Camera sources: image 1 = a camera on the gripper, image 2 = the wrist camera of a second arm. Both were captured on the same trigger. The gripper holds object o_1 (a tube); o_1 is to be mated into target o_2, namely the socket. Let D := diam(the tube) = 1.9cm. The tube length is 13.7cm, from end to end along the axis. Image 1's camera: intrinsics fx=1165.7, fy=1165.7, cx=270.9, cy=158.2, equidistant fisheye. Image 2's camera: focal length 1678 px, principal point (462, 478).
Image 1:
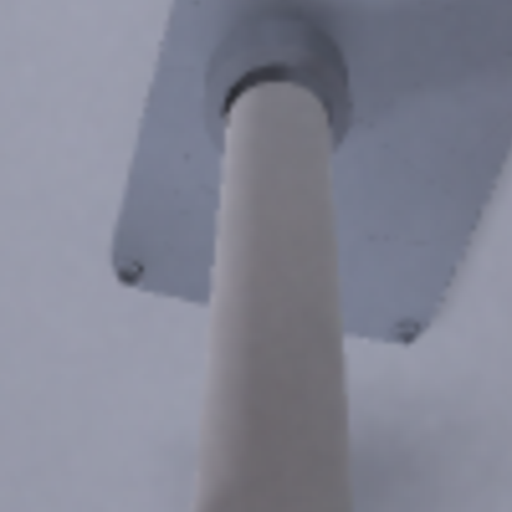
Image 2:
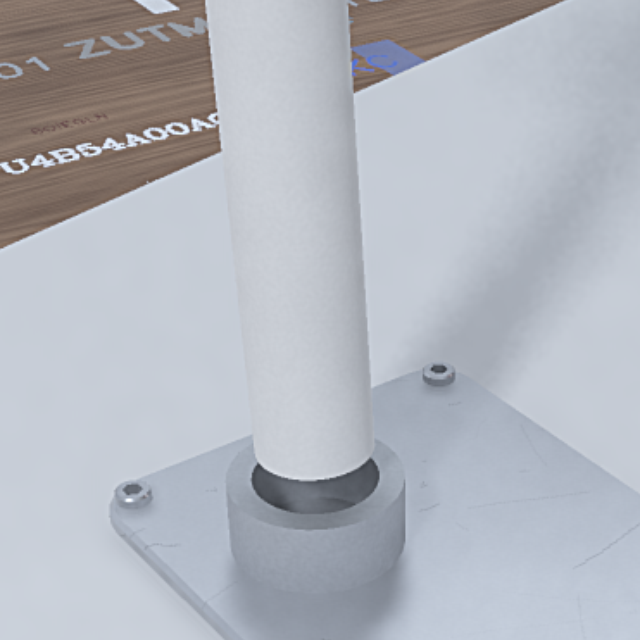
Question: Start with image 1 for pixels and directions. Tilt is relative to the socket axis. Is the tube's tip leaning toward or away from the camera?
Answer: It's leaning away from the camera.
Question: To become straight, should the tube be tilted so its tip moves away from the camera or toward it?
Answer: It should be tilted so its tip moves toward the camera.
